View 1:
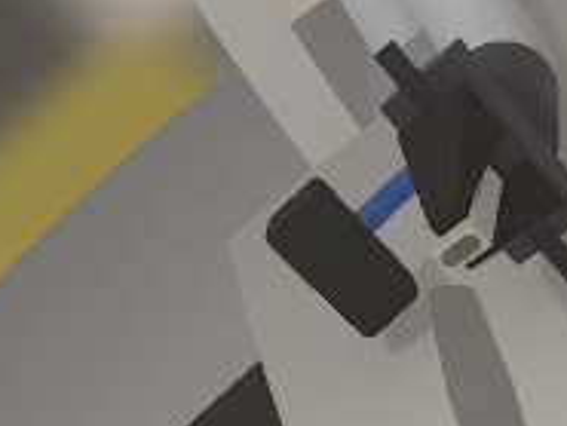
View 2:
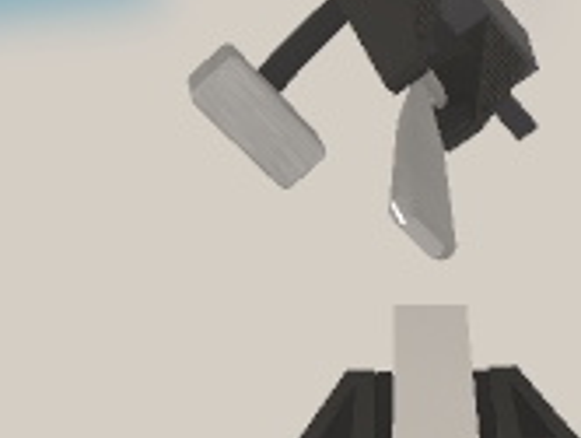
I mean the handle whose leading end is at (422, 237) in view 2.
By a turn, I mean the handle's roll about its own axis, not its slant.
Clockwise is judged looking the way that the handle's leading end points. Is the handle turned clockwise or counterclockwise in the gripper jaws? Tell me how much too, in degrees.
Clockwise, 2°
